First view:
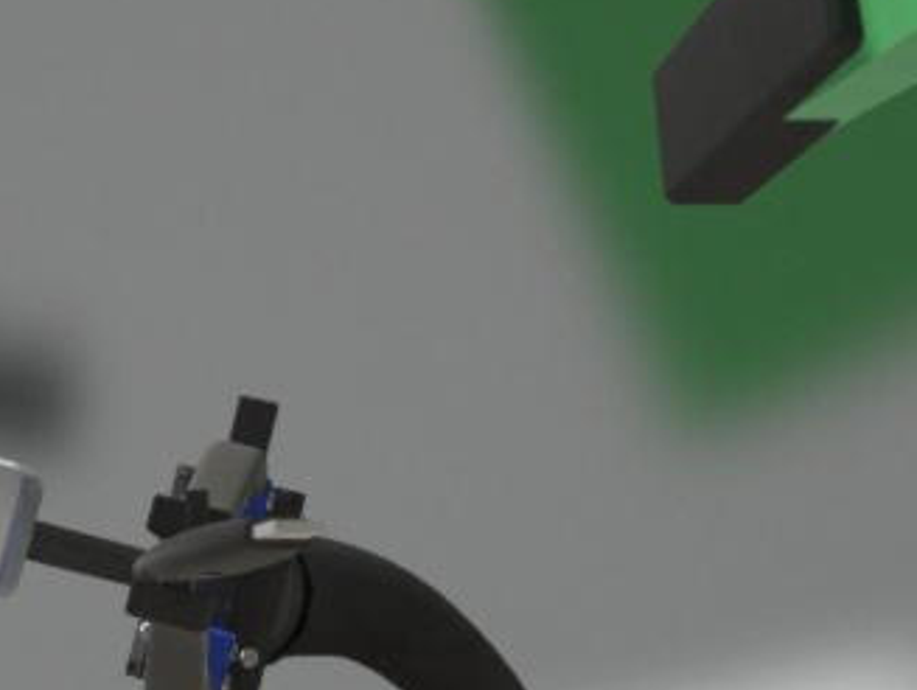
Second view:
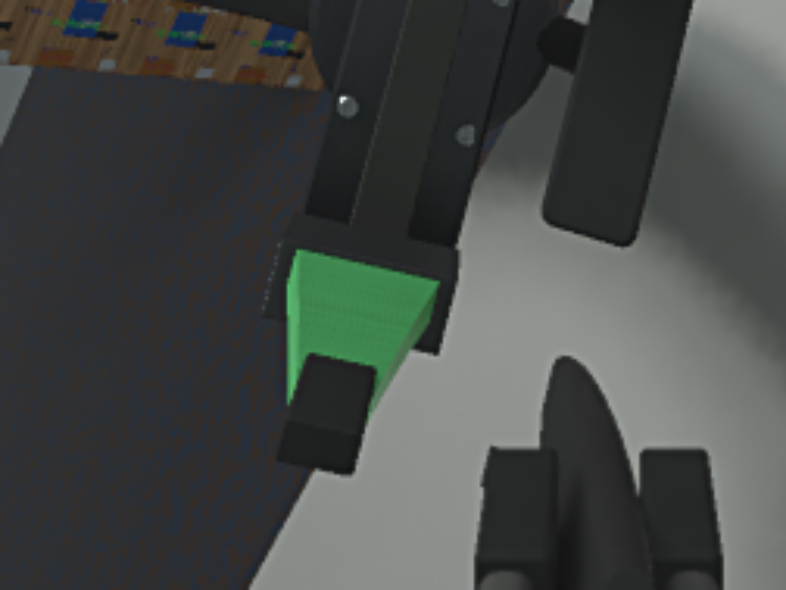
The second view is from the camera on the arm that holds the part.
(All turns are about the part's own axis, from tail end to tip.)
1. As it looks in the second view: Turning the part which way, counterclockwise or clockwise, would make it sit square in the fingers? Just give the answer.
counterclockwise
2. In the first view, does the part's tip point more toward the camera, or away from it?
toward
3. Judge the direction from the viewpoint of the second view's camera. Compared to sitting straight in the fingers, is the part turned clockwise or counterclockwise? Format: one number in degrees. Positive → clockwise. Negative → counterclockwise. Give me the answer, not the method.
14
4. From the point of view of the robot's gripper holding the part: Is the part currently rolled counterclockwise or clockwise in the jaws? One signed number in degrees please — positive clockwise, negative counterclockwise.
14
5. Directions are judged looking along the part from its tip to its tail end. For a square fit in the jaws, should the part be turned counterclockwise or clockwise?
clockwise
